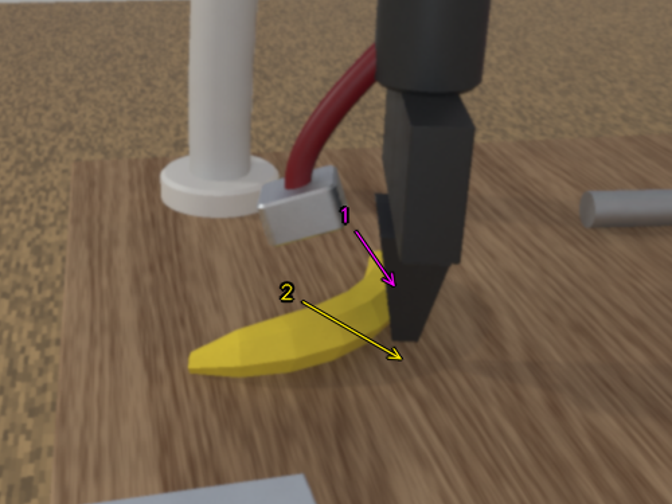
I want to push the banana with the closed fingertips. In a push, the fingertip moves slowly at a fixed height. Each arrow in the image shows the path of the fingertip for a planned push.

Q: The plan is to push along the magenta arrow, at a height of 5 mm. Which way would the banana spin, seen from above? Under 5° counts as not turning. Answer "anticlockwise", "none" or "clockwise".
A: clockwise
